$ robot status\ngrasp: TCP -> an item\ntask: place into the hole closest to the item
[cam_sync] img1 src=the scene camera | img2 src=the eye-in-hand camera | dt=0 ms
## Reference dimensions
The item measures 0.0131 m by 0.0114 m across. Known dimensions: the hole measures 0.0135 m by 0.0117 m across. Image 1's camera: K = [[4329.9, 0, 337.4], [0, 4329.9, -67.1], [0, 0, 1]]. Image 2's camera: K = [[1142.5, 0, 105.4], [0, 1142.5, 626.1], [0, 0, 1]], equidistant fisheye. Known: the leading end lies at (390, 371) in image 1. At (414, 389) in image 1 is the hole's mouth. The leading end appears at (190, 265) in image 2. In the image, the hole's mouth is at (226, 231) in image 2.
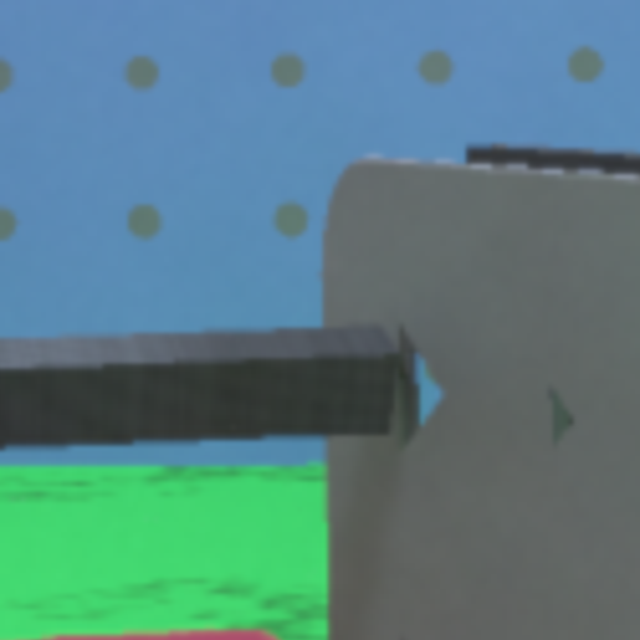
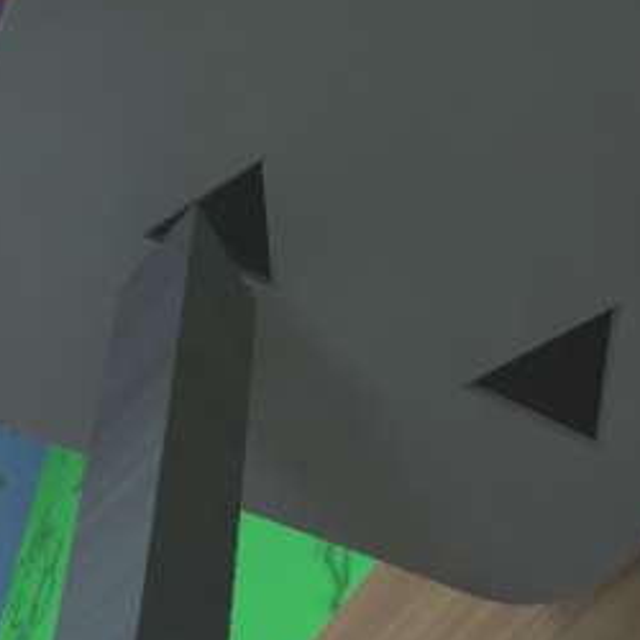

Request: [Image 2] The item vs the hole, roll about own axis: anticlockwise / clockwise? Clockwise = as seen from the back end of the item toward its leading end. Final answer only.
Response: anticlockwise

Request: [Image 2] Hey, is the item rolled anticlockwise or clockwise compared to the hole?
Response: anticlockwise

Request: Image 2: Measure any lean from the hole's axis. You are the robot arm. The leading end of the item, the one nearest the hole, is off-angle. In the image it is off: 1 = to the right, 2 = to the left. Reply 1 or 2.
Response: 1

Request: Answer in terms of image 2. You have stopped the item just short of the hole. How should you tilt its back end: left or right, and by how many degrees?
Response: Right, 5°

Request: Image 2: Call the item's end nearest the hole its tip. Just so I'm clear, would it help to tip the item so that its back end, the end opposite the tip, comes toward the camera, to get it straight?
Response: Yes

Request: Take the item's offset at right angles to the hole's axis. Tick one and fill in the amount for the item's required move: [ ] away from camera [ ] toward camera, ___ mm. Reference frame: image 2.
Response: Toward camera, 2.8 mm
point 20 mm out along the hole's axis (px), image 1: (251, 397)
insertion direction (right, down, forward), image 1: [0.94, -0.01, 0.35]
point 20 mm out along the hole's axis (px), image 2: (233, 342)
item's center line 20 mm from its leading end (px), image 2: (170, 419)
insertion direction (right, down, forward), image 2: [0.06, -0.72, 0.69]
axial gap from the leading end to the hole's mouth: 1.4 mm
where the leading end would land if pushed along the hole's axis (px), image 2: (190, 258)
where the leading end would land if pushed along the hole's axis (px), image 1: (401, 370)

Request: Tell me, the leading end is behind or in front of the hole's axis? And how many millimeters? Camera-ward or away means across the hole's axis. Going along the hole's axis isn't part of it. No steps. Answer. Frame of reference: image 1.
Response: 3.8 mm behind

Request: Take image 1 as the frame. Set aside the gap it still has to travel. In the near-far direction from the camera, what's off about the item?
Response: It's too far from the camera.
